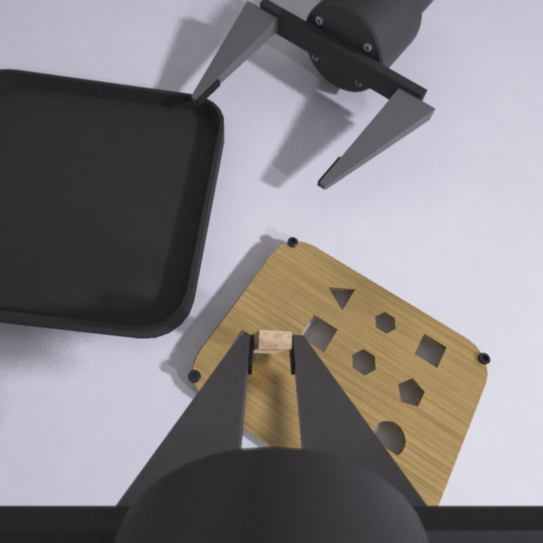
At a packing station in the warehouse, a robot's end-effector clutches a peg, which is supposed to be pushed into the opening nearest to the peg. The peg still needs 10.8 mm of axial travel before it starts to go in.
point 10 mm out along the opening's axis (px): (249, 338)
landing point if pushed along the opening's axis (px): (258, 351)
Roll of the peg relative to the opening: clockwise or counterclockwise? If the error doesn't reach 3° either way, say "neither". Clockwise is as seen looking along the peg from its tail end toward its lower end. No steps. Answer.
counterclockwise
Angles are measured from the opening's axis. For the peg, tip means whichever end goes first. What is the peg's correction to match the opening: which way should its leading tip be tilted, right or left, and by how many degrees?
Right, 5 degrees
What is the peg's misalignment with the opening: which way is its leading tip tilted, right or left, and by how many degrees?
Left, 5 degrees
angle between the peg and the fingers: 35°
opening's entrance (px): (248, 344)
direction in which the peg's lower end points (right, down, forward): [-0.17, 0.23, 0.96]
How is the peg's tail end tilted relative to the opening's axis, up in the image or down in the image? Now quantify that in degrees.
down, 11°
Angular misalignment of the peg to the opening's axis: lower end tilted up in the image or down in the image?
up
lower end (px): (260, 345)
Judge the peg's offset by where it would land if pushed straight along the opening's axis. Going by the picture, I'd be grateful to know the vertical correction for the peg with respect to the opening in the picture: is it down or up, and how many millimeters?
Up, 3.3 mm
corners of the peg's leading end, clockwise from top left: (247, 337), (273, 338), (273, 353), (246, 352)
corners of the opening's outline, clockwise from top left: (241, 329), (265, 345), (255, 359), (231, 343)
